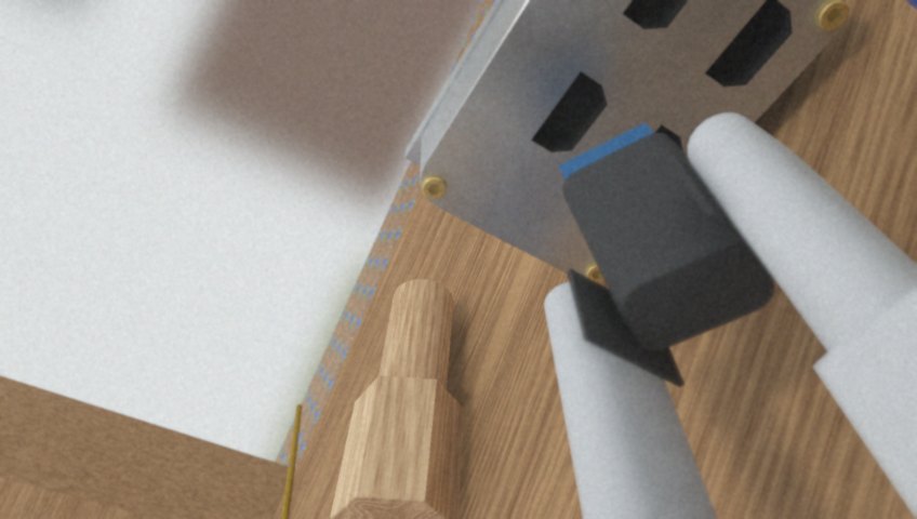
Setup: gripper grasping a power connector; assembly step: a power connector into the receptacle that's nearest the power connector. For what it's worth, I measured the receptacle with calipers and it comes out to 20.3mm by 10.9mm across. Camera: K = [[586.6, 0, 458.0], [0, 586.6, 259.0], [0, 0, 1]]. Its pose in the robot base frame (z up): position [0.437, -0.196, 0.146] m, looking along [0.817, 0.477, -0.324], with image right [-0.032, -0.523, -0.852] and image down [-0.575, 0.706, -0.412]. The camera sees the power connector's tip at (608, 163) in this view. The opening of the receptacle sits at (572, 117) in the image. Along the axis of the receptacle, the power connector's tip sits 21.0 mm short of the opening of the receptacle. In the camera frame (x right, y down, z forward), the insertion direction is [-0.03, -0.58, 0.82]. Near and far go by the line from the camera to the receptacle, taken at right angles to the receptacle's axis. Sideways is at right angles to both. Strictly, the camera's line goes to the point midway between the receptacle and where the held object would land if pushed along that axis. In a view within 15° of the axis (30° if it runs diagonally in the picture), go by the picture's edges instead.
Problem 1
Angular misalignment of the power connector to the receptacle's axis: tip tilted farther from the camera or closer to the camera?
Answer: Closer

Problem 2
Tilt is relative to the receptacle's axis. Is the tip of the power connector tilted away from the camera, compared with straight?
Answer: No

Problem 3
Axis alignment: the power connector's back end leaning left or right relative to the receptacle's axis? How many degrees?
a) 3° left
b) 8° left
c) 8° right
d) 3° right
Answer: d

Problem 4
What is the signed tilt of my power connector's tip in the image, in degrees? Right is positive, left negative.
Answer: -3°

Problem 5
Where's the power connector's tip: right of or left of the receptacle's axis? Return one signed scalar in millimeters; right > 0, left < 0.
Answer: 2.5

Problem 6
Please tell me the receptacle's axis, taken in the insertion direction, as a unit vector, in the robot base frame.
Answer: [1.00, 0.00, 0.00]

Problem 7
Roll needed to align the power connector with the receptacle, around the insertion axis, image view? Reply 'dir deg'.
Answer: ccw 31

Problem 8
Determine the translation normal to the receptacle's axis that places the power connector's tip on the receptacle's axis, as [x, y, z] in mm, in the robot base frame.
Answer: [0.0, 0.3, 4.8]

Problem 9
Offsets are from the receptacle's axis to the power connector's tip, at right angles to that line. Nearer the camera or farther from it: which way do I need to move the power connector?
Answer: Nearer the camera.

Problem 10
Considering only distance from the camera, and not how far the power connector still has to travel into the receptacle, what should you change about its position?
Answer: Move it closer to the camera

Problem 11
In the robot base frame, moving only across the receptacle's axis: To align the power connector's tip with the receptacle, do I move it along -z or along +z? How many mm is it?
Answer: 4.8 mm +z

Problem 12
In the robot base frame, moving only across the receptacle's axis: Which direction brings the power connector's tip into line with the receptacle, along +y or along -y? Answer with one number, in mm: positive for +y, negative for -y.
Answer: 0.3

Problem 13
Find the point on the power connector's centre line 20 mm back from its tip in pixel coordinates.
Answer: (639, 208)

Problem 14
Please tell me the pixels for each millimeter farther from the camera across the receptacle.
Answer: 3.7

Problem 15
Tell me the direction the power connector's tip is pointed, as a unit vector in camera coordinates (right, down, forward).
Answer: [-0.09, -0.57, 0.81]

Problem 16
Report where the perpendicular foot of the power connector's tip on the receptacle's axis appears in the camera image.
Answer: (590, 154)

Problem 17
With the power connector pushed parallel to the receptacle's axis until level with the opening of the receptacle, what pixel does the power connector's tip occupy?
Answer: (588, 126)

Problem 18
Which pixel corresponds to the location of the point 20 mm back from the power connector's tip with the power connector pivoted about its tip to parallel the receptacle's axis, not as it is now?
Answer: (633, 208)

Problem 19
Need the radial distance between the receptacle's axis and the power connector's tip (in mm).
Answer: 4.9
